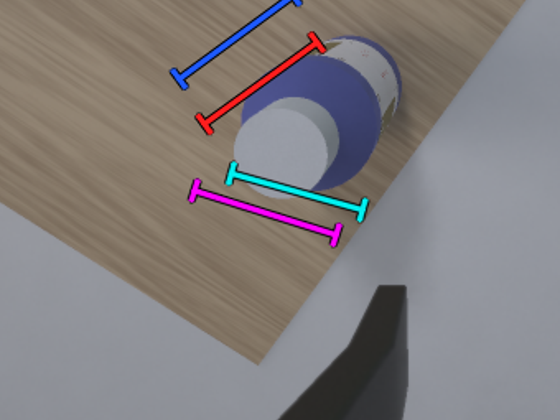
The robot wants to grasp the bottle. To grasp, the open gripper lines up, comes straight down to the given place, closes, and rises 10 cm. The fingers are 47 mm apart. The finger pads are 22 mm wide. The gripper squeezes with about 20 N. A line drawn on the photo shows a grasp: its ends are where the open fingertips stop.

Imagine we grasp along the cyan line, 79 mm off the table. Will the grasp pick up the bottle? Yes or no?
No
